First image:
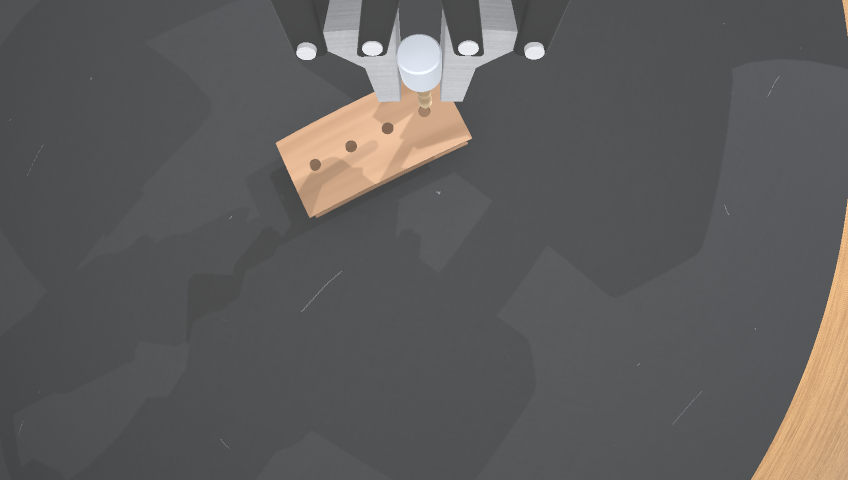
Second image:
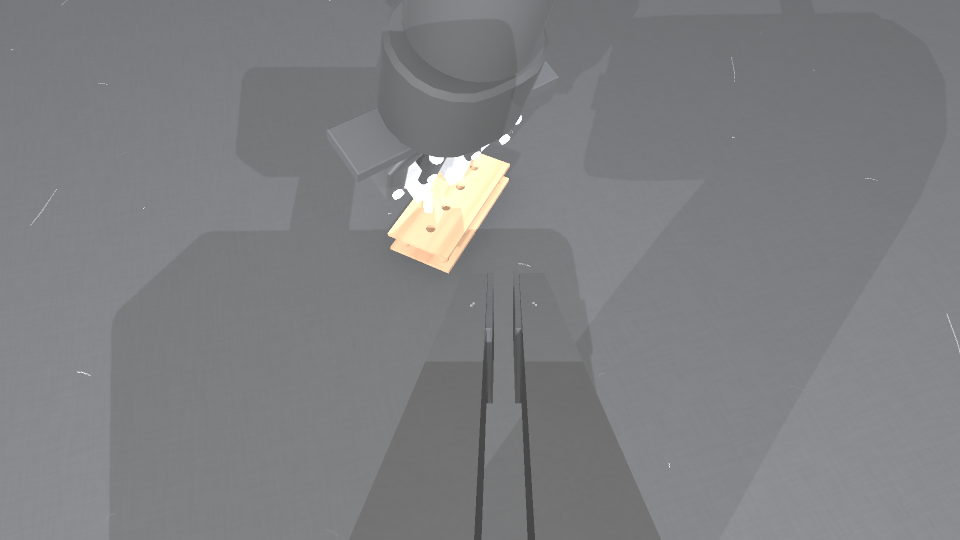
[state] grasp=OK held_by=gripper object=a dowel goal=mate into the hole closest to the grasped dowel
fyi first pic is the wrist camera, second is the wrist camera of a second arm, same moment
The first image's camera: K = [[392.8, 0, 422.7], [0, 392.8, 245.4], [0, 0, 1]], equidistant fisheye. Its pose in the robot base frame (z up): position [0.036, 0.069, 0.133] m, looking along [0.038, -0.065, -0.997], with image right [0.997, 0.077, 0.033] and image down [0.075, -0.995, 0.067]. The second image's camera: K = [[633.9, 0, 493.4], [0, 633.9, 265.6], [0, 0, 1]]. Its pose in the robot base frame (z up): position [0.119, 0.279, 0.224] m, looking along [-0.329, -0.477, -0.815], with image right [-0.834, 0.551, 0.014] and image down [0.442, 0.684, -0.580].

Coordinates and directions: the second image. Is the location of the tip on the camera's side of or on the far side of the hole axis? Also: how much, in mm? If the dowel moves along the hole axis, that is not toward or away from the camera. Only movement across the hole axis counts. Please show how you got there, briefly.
The second image: tip at (428, 210), hole at (430, 228)
The first image: tip at (425, 102), hole at (424, 111)
Let g be the gap along the axis, d the offset away from the second image's camera, and s the offset to the right in the second image
s ≈ -0.2 mm
In the second image it looks 8.3 mm out along the axis: 0.63 g + 0.78 d = 8.3
In the first image it looks 2.9 mm out along the axis: 0.27 g - 0.89 d + 0.37 s = 2.9
Solving: g = 12.6 mm, d = 0.5 mm
Final answer: far side, 0.5 mm
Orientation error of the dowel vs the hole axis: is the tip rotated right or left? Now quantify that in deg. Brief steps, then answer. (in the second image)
Tip at (428, 210)
10 mm back along its center line: (428, 194)
If it were straight, that would be at (426, 195)
The difference has a component of 1.5 px right
At about 2.28 px/mm, that's 1.5 / 2.28 = 0.7 mm
Its top leans asin(0.7 / 10) = 4° that way, so its tip points left
Final answer: left, 4 degrees
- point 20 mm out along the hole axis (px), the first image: (426, 94)
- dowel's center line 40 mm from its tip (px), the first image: (419, 55)
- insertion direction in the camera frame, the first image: [-0.03, -0.07, 1.00]
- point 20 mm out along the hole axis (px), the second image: (427, 200)
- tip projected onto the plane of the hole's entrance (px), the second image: (430, 227)
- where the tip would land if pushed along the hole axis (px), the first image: (424, 112)
